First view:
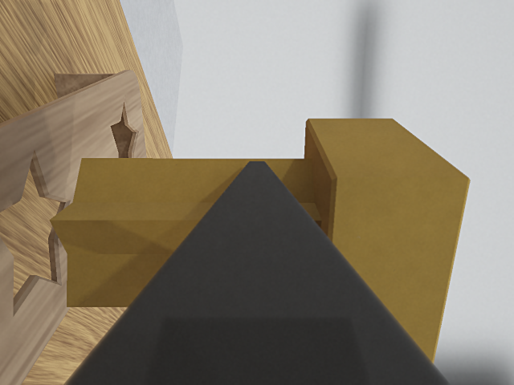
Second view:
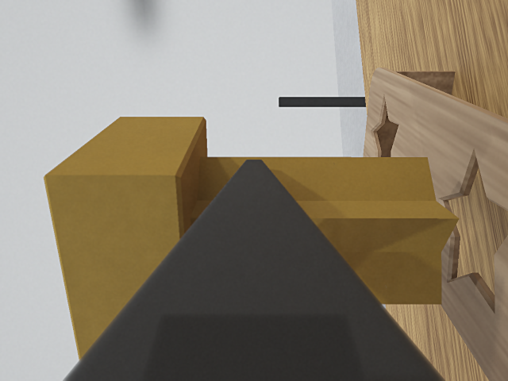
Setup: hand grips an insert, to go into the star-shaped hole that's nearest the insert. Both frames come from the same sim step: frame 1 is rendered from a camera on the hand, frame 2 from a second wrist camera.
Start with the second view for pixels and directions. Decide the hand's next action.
It's lined up and straight, so guide it straight in.
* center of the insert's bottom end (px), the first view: (83, 233)
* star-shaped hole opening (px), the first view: (37, 233)
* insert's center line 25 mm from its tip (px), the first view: (165, 233)
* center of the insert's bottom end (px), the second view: (425, 231)
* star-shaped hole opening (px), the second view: (470, 231)
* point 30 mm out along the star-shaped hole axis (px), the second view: (373, 231)
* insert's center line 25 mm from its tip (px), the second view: (344, 231)
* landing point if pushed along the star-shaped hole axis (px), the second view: (470, 231)
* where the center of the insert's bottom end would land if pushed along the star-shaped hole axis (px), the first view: (37, 233)
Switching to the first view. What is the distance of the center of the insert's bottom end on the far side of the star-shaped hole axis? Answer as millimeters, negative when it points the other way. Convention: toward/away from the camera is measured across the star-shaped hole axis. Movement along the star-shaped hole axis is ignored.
0.0
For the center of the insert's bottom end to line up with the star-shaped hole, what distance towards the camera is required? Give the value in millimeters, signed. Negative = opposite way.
0.0
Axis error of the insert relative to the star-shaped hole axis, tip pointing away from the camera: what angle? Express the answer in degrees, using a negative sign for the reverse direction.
0
